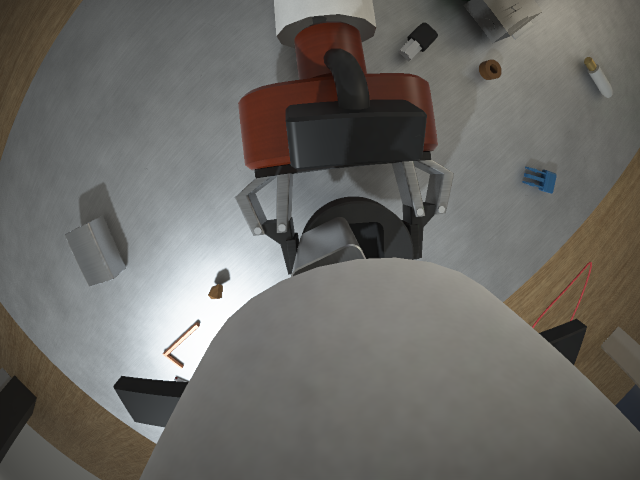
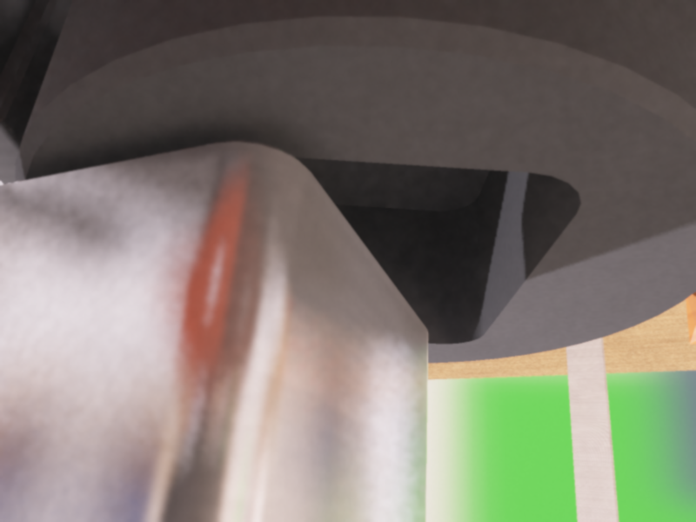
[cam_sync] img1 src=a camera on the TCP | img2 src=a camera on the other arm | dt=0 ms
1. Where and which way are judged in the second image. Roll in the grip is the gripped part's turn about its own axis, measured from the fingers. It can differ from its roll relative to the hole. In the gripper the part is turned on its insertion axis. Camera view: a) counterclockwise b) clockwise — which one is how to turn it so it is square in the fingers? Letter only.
b
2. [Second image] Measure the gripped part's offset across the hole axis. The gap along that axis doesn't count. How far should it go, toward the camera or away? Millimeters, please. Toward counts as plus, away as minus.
-2.5 mm
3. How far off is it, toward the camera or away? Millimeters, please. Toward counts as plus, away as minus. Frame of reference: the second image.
+2.5 mm
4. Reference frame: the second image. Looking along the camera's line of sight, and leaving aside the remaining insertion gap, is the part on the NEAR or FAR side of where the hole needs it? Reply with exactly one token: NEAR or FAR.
NEAR
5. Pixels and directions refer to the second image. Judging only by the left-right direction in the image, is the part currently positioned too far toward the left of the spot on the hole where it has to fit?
Yes
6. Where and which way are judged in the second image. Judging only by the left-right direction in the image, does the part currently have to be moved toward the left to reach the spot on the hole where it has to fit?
No
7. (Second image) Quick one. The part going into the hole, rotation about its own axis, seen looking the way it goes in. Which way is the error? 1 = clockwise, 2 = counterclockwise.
2
